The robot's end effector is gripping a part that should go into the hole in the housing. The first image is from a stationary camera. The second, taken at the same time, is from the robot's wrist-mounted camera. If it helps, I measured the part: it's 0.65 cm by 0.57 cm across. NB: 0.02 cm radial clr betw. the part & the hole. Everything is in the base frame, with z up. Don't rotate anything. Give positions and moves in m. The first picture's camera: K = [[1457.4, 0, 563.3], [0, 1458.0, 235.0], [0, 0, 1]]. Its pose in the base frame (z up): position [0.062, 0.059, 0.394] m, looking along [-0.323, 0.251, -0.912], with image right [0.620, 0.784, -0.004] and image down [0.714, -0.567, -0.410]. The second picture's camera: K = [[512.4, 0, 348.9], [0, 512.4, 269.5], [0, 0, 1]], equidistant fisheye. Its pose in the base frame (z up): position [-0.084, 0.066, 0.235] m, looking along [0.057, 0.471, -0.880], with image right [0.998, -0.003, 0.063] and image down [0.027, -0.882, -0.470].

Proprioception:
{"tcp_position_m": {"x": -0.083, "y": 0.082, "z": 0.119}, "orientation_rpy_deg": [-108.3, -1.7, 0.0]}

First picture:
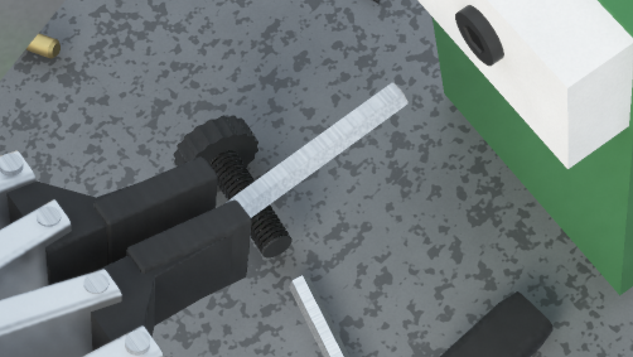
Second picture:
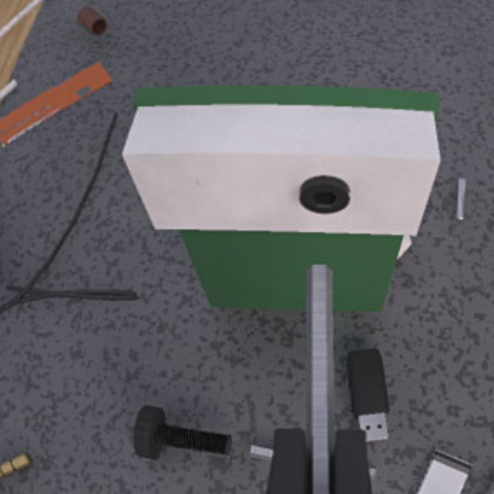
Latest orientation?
[-108.3, -1.7, 0.0]

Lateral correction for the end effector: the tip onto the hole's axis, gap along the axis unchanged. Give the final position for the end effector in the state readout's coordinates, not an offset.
{"x": -0.082, "y": 0.082, "z": 0.122}
